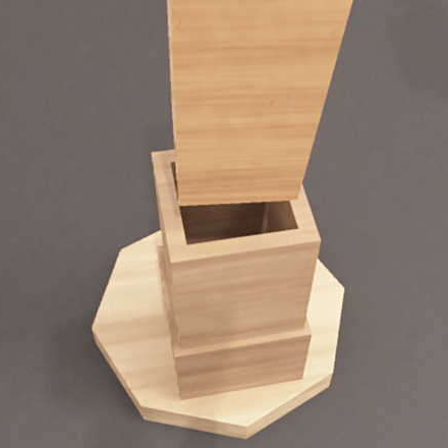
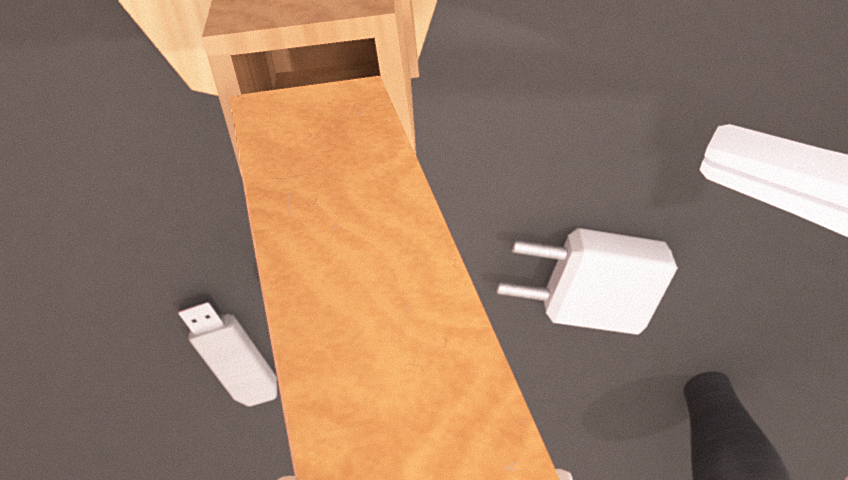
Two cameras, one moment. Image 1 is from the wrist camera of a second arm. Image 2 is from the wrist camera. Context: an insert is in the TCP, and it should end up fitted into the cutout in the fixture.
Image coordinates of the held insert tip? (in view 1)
(233, 152)

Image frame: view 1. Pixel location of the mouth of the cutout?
(232, 194)

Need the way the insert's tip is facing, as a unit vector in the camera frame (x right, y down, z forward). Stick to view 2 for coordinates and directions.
[-0.24, -0.60, 0.76]

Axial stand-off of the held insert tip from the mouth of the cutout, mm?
14.9 mm

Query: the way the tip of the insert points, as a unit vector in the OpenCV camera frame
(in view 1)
[-0.07, 0.38, 0.92]

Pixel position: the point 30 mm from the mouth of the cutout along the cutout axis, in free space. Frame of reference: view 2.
(308, 197)

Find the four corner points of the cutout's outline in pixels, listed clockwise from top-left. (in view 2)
(230, 55), (374, 37), (393, 157), (262, 172)

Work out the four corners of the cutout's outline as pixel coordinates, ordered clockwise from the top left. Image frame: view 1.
(170, 162), (273, 149), (298, 228), (186, 245)

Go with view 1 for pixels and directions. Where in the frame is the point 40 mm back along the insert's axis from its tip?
(244, 28)

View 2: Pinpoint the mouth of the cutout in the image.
(315, 108)

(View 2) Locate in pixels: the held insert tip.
(312, 150)

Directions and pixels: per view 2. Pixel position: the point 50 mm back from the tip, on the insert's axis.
(363, 324)

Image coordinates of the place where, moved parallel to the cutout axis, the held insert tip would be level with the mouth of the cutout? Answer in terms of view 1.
(232, 194)

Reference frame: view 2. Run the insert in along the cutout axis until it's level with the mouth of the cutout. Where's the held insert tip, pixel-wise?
(315, 108)

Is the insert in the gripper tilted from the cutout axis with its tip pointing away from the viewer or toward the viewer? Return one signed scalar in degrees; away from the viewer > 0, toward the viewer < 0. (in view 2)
3

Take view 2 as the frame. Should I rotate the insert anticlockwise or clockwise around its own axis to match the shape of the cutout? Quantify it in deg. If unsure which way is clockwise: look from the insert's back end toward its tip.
anticlockwise, 6°

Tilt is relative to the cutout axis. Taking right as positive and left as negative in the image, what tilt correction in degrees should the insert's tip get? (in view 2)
11°

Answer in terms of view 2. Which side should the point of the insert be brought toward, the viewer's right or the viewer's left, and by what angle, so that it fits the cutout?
The viewer's right, 11°
